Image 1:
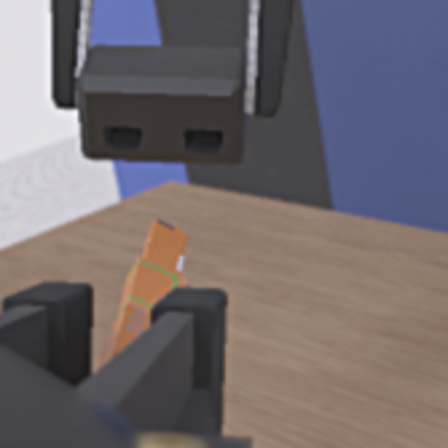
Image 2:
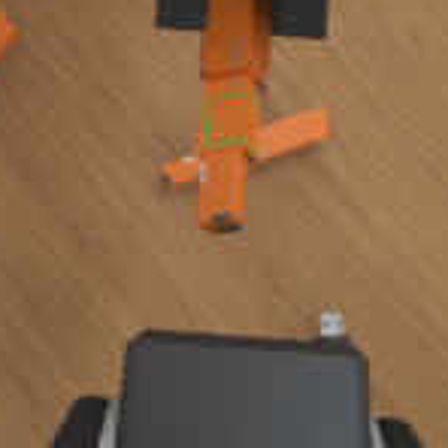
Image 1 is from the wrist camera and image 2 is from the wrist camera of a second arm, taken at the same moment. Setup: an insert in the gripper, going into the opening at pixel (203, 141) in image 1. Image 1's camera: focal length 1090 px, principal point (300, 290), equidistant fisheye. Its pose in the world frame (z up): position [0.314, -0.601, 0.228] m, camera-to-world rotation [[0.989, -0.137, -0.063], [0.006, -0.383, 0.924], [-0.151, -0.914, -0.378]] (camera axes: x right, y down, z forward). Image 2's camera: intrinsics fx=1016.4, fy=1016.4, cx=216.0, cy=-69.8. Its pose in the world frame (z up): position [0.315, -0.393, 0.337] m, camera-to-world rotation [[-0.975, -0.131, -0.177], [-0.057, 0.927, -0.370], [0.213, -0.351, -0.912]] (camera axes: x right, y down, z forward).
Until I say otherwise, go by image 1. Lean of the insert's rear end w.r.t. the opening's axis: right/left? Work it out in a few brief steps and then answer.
Tip at (167, 235)
20 mm back along its center line: (150, 303)
If it were straight, that would be at (153, 304)
The difference has a component of 3.1 px left
At about 5.75 px/mm, that's 3.1 / 5.75 = 0.5 mm
Its rear end leans asin(0.5 / 20) = 1° that way, so its tip points right
Final answer: Left

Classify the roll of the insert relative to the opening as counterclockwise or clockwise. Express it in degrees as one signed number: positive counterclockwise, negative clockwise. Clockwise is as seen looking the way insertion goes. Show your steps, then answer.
Across its tip, its midline runs from (150, 227) to (184, 243)
Matched to the opening, that would run from (148, 234) to (186, 236)
So it's rolled about 28° clockwise
Final answer: -28

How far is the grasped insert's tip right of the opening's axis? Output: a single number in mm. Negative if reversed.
-3.3

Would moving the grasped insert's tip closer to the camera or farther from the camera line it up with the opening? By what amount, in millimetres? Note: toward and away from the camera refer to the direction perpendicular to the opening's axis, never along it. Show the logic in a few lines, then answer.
Image 1: tip at (167, 235), opening at (203, 141)
Image 2: tip at (220, 227), opening at (182, 355)
Let g be the gap along the axis, d the offset away from image 1's camera, and s the offset to the right in image 1
s ≈ -3.3 mm
In image 1 it looks 18.5 mm out along the axis: 0.54 g + 0.84 d + 0.01 s = 18.5
In image 2 it looks 20.2 mm out along the axis: 0.96 g - 0.28 d - 0.06 s = 20.2
Solving: g = 23.0 mm, d = 7.3 mm
Final answer: Closer, 7.3 mm
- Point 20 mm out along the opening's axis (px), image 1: (192, 198)
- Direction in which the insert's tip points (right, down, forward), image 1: [0.06, -0.64, 0.77]
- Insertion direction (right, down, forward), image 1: [0.03, -0.64, 0.77]
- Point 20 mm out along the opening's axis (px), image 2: (192, 226)
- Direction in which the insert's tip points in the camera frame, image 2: [-0.09, 0.77, -0.63]
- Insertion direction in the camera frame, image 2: [-0.06, 0.77, -0.63]
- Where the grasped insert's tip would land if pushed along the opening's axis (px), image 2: (211, 370)
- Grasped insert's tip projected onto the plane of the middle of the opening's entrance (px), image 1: (181, 168)

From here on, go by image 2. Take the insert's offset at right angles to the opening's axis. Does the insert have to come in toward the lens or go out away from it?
in
